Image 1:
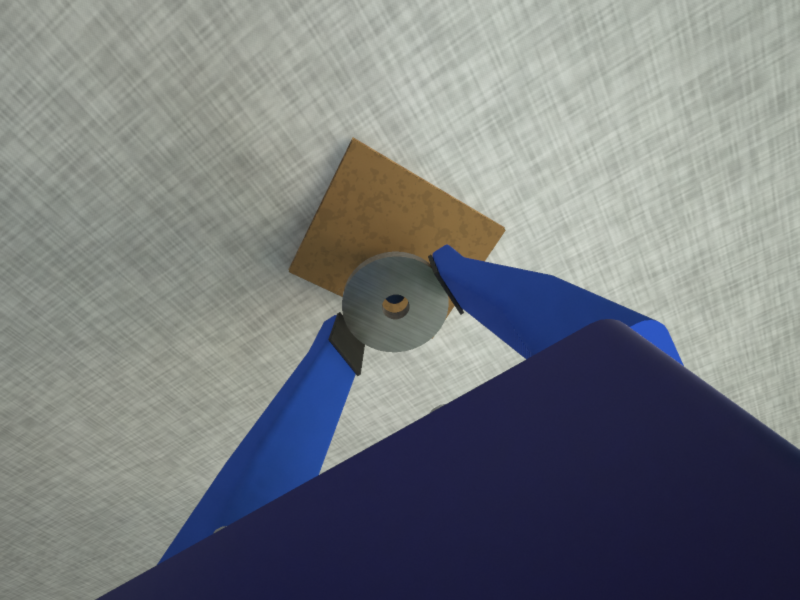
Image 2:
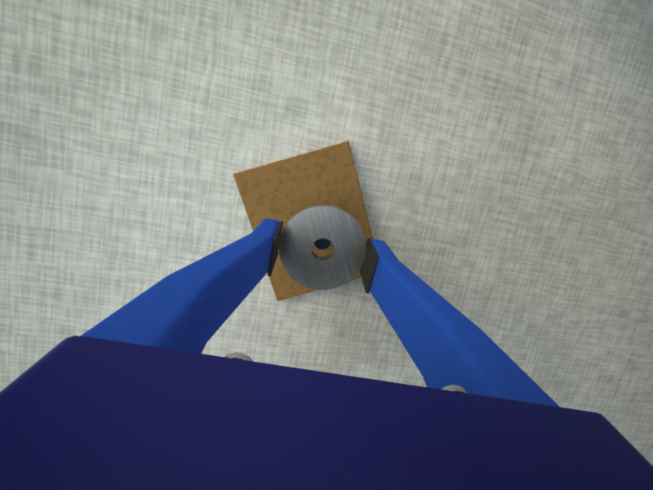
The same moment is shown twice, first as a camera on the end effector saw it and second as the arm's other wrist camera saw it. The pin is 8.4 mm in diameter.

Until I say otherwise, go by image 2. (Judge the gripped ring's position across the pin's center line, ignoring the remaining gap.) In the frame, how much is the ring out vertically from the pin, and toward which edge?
1 mm, toward the bottom edge
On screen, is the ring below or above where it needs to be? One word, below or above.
below
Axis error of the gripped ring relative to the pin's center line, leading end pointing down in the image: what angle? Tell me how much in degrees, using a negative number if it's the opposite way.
0
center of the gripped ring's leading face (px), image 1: [394, 300]
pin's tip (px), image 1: [394, 294]
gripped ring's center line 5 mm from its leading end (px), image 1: [395, 306]
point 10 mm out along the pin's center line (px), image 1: [396, 305]
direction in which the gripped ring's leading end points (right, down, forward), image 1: [-0.08, -0.42, 0.91]
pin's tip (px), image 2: [322, 241]
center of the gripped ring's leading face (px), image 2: [322, 246]
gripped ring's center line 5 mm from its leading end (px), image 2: [322, 249]
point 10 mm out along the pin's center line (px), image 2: [322, 246]
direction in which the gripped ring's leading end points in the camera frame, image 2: [-0.06, -0.24, 0.97]
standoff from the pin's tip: 7 mm
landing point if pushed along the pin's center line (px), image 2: [322, 242]
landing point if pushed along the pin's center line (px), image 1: [393, 293]
